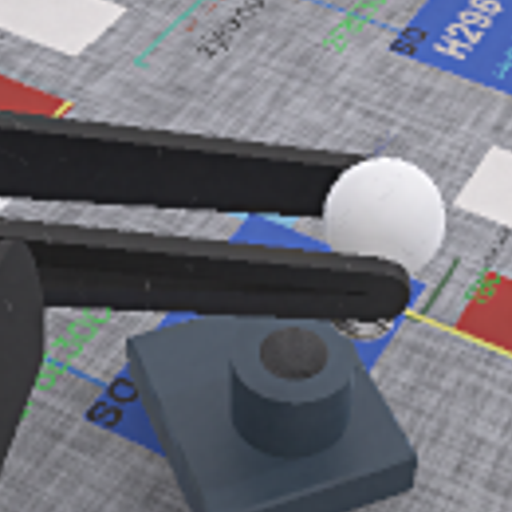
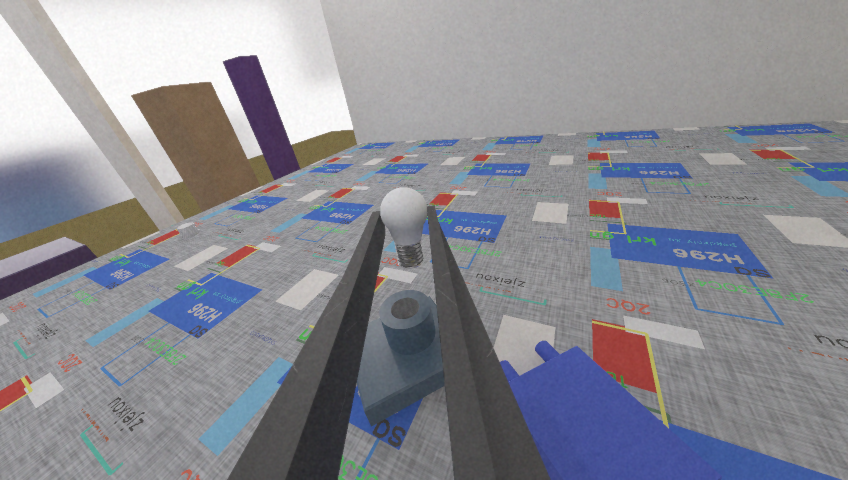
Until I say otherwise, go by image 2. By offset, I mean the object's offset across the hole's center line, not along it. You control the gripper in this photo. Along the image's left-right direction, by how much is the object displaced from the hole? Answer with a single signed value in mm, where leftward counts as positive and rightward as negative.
-8.2 mm

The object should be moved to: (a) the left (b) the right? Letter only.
a

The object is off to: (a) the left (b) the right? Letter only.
b

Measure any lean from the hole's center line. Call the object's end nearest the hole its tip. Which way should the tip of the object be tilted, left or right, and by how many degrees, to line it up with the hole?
Right, 4 degrees

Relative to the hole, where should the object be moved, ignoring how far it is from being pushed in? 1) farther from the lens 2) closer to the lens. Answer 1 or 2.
2

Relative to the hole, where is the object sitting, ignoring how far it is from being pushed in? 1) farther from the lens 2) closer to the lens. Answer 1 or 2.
1

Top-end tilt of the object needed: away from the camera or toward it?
The top end needs tilting 3° toward the camera.
